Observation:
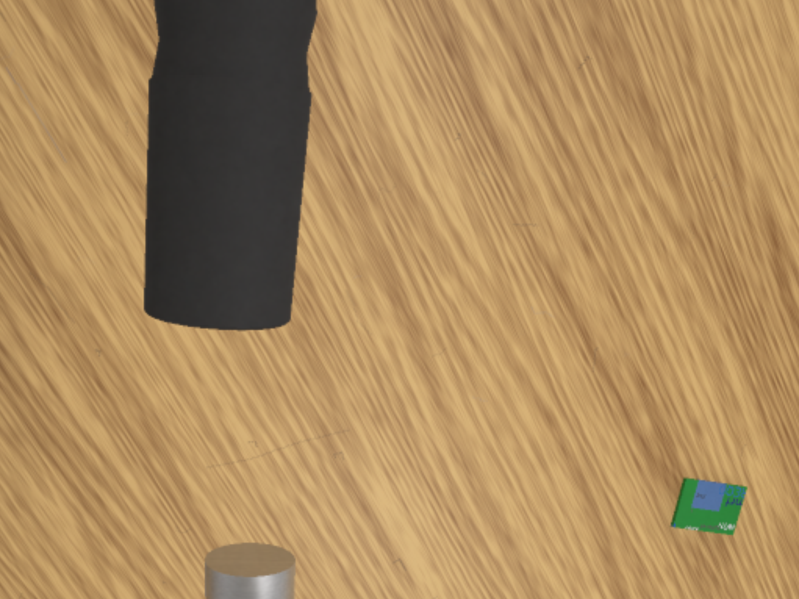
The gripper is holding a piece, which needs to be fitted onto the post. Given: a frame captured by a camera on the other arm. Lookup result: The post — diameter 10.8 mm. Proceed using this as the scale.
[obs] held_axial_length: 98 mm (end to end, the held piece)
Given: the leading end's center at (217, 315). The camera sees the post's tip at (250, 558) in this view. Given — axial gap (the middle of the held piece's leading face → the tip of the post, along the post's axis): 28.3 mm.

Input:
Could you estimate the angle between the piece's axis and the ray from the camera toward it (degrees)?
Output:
80°
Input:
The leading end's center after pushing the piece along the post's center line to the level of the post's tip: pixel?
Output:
(220, 553)
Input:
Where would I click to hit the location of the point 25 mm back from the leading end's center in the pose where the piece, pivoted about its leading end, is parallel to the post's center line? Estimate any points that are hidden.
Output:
(214, 68)
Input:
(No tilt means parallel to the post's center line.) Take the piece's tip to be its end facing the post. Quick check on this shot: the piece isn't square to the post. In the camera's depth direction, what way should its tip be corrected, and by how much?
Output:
Toward the camera, 7°
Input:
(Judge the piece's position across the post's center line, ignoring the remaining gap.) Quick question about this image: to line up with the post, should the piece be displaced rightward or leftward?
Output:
It should be displaced rightward.
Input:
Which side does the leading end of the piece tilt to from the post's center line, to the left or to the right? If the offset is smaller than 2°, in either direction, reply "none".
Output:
Left
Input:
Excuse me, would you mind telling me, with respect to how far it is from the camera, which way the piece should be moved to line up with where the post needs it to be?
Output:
Nearer the camera
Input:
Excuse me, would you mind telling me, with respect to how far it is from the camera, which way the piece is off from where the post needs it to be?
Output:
Too far from the camera
